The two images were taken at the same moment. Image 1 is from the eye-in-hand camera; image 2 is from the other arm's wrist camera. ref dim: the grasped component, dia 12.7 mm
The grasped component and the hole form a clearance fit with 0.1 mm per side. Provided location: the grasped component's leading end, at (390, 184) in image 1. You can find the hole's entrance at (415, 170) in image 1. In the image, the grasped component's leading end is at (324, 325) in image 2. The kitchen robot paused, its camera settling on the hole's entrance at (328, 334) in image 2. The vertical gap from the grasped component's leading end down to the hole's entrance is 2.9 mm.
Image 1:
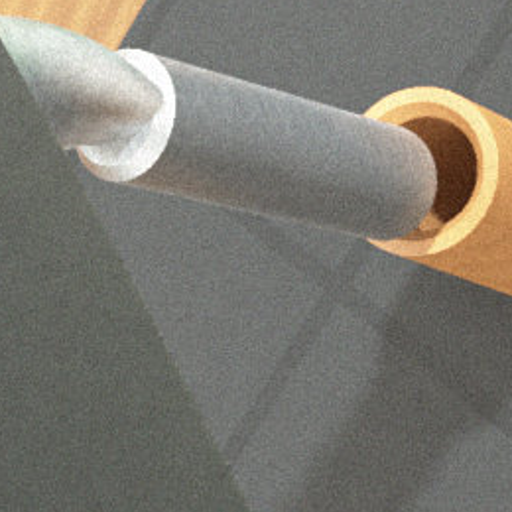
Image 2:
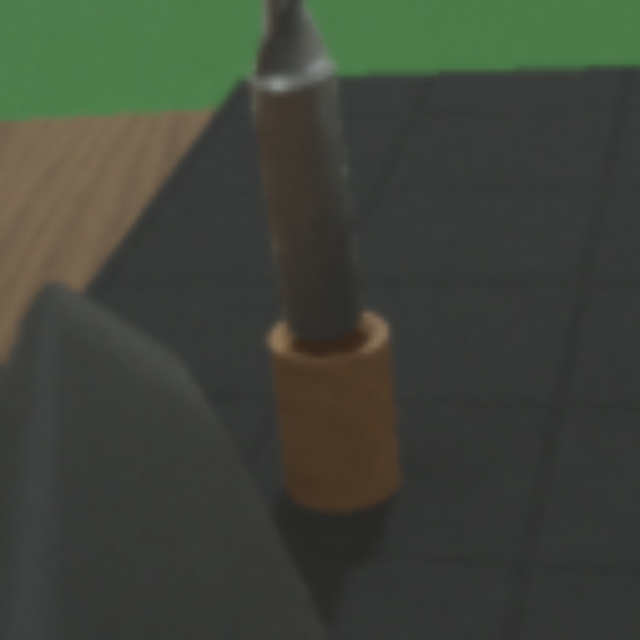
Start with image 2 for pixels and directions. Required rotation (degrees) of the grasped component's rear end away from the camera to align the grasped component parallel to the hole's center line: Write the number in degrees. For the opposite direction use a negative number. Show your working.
If it were straight, the grasped component would be seen about 64° from end-on
It's seen about 60° from end-on
Its rear end leans 64 - 60 = 4° towards the camera, so its leading end points away from the camera
Final answer: 4
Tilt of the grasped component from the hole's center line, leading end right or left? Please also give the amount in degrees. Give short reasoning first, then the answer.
Leading end at (324, 325)
50 mm back along its center line: (286, 32)
If it were straight, that would be at (295, 22)
The difference has a component of 10.0 px left
At about 6.87 px/mm, that's 10.0 / 6.87 = 1.5 mm
Its rear end leans asin(1.5 / 50) = 2° that way, so its leading end points right
Final answer: Right, 2°
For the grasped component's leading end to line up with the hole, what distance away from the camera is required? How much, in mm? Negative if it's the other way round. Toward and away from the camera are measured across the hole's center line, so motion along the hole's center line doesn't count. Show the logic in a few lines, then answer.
Image 2: leading end at (324, 325), hole at (328, 334)
Image 1: leading end at (390, 184), hole at (415, 170)
Let g be the gap along the axis, d the offset away from image 2's camera, and s the offset to the right in image 2
s ≈ -0.5 mm
In image 2 it looks 1.5 mm out along the axis: 0.9 g + 0.44 d = 1.5
In image 1 it looks 2.5 mm across the axis (down is positive): -1.0 d - 0.07 s = 2.5
Solving: g = 2.9 mm, d = -2.5 mm
Final answer: 2.5
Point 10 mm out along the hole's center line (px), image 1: (367, 149)
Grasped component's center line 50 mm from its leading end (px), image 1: (76, 102)
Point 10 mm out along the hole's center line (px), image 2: (323, 278)
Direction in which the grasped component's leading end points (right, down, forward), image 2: [0.18, 0.85, 0.49]
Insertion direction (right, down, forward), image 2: [0.15, 0.89, 0.43]
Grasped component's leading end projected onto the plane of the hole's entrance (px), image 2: (325, 341)
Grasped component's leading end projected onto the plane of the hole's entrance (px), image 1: (404, 189)
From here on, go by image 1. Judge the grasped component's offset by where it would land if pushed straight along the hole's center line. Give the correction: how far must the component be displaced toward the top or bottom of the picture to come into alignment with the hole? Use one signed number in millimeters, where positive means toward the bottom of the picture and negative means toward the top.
-2.5 mm
